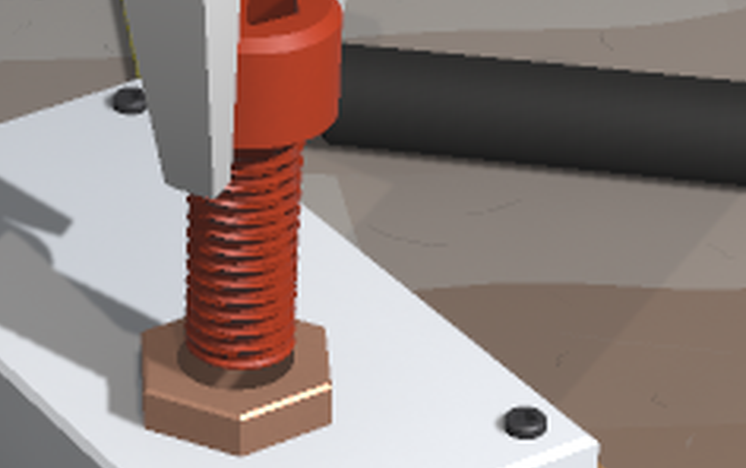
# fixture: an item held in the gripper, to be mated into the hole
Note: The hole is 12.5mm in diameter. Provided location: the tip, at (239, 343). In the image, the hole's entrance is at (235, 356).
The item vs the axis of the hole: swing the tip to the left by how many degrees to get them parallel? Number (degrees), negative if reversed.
-2
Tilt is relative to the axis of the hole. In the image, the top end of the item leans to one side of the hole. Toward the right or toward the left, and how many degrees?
Toward the right, 2°
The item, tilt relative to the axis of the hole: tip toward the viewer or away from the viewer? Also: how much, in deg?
3 deg toward
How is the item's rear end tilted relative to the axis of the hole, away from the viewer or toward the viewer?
away
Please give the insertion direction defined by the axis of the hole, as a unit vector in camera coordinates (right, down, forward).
[0.03, 0.83, 0.55]
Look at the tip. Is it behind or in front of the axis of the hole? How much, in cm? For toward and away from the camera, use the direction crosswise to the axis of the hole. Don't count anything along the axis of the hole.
0.1 cm in front
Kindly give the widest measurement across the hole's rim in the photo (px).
118
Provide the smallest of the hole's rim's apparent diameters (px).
65
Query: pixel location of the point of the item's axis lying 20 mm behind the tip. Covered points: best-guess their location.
(245, 176)
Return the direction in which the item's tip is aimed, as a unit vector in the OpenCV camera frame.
[0.00, 0.86, 0.51]
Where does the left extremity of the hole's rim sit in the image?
(176, 356)
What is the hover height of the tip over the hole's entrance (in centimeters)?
0.2
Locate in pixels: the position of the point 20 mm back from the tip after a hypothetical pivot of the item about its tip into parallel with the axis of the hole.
(239, 181)
